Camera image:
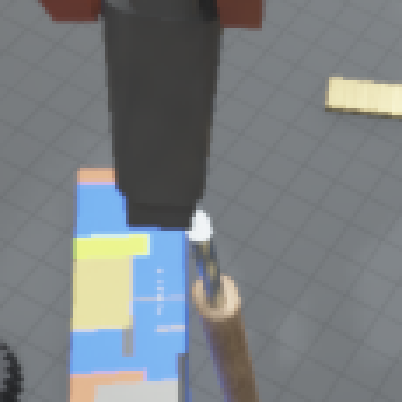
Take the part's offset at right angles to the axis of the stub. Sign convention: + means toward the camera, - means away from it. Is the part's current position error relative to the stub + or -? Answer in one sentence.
The error is +.
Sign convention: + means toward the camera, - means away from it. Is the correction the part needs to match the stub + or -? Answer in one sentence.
The correction is -.
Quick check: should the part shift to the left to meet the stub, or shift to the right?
It should shift to the right.
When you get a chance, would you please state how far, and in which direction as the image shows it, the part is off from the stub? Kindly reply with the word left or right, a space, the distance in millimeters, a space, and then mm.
left 5 mm
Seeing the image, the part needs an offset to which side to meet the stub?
The right
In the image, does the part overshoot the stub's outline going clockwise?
Yes.
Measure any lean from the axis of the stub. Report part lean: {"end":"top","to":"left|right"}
{"end":"top","to":"right"}
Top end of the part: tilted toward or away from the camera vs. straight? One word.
toward
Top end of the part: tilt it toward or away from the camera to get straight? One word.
away
